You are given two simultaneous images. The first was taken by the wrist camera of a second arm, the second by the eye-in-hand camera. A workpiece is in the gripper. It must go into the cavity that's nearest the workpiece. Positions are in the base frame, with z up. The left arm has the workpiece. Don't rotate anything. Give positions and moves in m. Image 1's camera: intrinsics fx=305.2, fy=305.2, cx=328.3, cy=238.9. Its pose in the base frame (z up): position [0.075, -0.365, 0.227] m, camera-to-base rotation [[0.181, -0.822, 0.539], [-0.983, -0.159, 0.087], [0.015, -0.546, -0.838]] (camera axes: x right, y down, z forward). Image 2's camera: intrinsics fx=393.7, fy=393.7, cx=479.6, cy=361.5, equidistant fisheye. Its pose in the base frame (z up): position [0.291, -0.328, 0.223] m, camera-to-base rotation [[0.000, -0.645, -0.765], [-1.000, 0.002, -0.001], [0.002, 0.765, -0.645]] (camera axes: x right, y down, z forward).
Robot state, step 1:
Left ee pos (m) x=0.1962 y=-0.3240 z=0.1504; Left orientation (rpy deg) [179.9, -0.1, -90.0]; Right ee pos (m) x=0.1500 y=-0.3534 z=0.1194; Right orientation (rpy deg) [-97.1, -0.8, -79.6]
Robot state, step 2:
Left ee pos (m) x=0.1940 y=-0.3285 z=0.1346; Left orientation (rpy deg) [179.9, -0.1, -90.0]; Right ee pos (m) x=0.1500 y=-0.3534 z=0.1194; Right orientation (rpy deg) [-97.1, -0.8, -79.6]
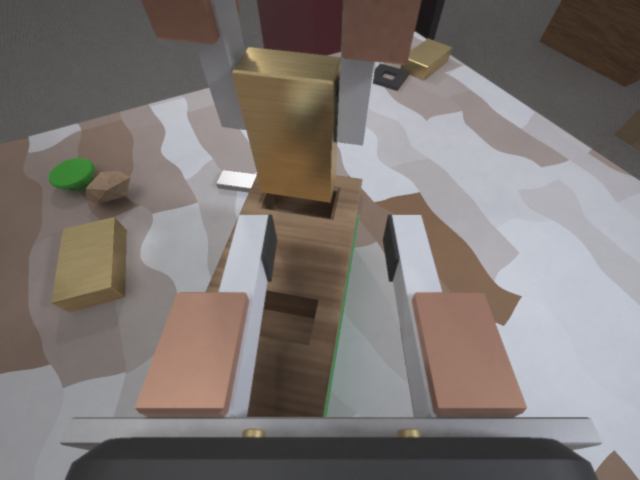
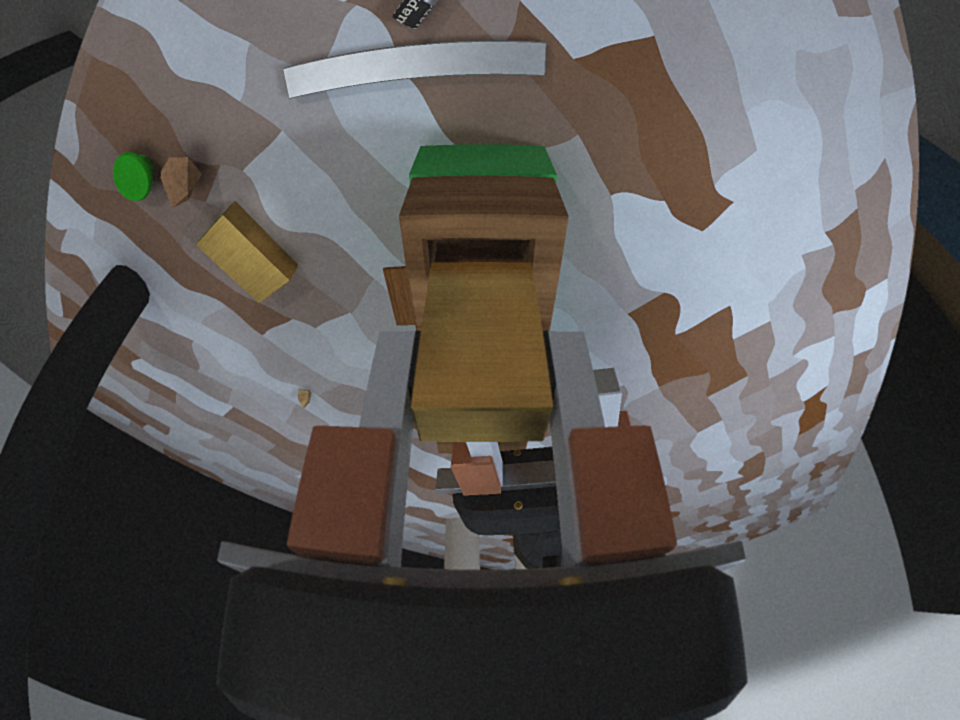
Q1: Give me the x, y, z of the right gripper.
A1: x=0.1500 y=-0.3534 z=0.1194

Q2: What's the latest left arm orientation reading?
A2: [179.9, -0.1, -90.0]

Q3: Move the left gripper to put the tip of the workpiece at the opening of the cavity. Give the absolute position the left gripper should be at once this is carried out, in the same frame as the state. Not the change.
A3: x=0.1944 y=-0.3274 z=0.1238

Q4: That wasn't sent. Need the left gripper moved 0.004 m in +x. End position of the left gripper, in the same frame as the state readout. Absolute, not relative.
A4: x=0.1980 y=-0.3285 z=0.1346
